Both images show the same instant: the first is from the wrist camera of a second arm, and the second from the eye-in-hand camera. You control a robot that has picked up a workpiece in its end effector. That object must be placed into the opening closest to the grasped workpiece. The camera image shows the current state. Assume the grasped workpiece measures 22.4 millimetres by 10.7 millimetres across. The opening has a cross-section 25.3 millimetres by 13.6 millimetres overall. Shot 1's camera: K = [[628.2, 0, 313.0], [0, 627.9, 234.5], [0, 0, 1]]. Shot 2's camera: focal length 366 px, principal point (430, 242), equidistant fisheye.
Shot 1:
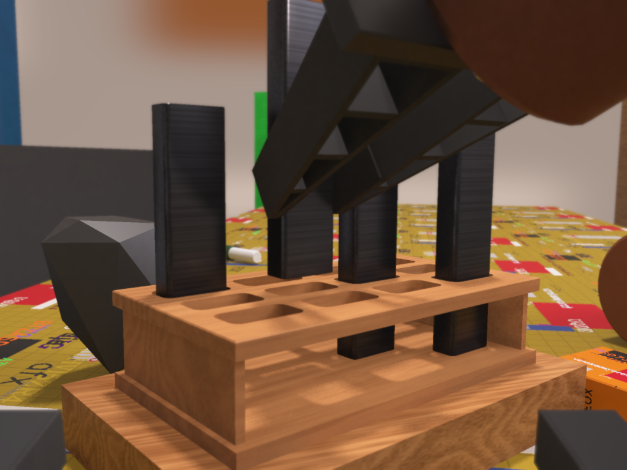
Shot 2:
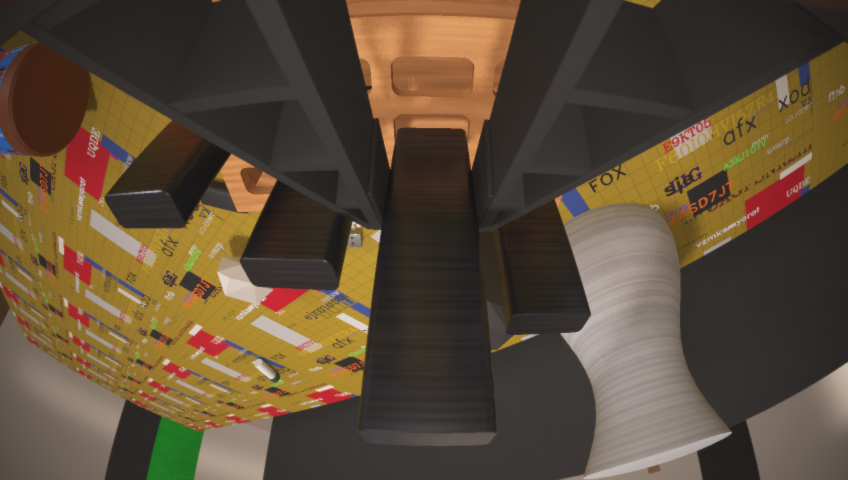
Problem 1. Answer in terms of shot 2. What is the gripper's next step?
It's lined up and straight, so slide it straight in.
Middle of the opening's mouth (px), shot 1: (301, 288)
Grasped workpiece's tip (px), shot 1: (300, 273)
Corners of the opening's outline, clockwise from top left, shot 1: (260, 289), (317, 281), (342, 287), (284, 296)
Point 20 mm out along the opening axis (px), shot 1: (302, 230)
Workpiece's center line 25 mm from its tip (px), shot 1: (300, 201)
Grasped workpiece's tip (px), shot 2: (431, 141)
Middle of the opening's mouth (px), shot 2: (431, 131)
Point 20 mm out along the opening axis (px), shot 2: (431, 165)
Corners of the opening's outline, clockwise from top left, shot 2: (392, 113), (470, 114), (467, 149), (394, 148)
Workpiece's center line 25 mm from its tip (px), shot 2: (430, 189)
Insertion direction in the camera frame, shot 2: [0.01, -0.73, 0.68]
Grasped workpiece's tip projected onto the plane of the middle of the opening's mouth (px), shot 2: (431, 134)
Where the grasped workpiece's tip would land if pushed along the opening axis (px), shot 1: (300, 287)

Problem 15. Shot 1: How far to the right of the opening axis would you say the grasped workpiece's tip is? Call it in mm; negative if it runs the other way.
0
